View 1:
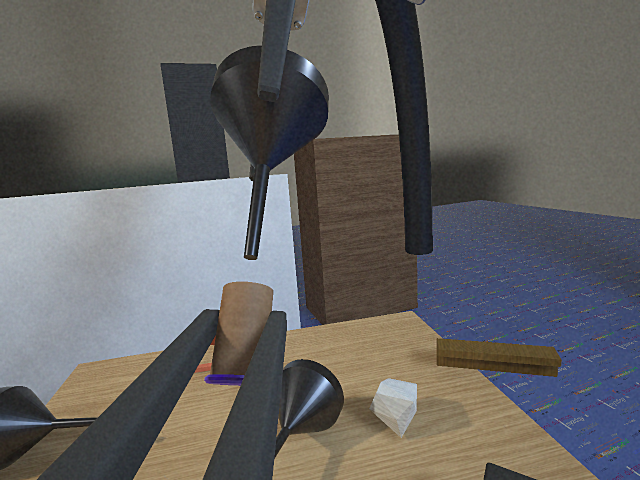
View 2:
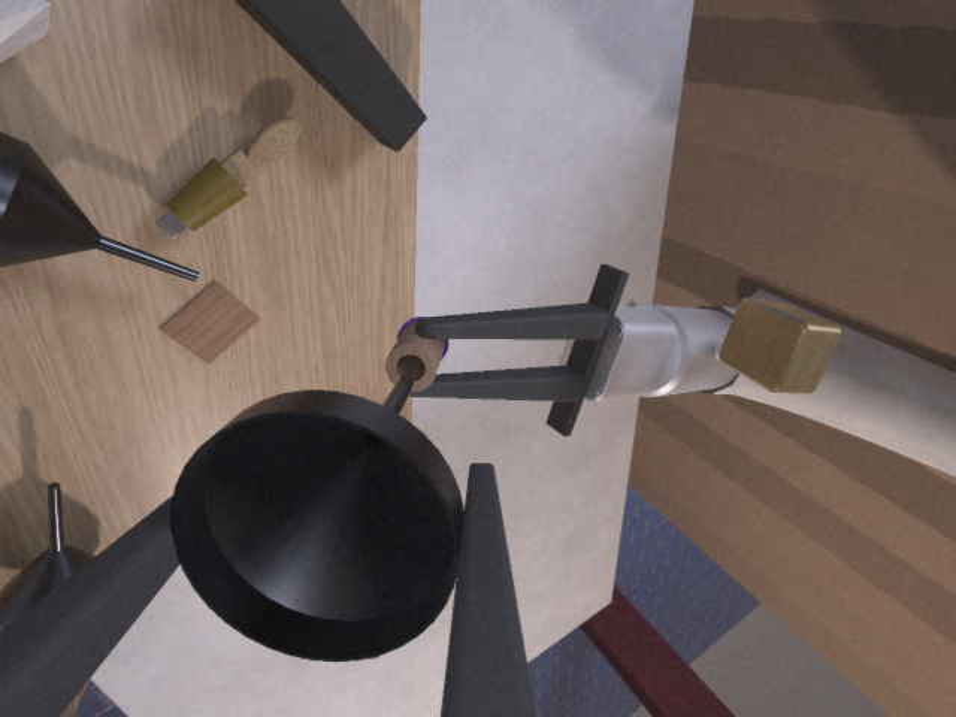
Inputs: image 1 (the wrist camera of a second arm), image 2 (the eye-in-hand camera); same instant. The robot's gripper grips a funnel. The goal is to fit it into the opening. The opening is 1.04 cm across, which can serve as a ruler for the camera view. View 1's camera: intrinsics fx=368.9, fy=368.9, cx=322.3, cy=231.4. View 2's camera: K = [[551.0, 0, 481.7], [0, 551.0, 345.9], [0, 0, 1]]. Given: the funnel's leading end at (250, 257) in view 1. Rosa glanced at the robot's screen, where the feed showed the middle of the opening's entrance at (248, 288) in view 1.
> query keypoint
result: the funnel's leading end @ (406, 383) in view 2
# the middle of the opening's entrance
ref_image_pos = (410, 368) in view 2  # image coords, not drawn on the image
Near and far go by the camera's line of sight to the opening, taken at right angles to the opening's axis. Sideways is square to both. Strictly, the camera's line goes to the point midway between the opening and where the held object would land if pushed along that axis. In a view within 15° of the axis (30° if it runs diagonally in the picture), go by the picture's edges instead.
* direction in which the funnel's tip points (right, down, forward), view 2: [0.07, -0.30, 0.95]

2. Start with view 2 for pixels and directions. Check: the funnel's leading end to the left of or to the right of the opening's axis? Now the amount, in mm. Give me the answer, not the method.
0.6 mm right

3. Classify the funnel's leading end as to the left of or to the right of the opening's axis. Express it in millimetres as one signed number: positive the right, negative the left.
0.6
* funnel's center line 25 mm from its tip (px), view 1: (258, 201)
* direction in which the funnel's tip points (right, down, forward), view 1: [-0.03, 0.89, -0.46]

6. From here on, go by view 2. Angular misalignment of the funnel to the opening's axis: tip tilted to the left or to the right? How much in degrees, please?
2 deg right

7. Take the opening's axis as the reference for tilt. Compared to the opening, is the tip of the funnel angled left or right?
Right.
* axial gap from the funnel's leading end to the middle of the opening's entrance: 12.0 mm
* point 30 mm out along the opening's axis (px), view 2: (395, 402)
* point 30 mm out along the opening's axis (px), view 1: (257, 216)

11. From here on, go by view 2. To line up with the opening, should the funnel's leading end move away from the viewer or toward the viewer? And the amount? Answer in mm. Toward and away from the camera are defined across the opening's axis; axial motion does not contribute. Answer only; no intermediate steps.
0.5 mm toward

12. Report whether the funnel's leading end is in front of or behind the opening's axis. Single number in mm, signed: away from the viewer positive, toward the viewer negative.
0.5
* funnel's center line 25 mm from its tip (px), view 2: (388, 414)
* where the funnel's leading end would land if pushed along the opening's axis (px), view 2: (411, 370)
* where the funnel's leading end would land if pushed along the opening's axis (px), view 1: (246, 288)

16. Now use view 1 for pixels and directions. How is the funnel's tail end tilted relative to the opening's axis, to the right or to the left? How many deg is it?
1 deg right

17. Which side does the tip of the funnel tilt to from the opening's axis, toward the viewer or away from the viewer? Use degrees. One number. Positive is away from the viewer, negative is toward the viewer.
-2

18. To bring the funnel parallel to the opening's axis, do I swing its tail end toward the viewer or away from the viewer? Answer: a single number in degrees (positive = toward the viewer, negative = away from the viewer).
2
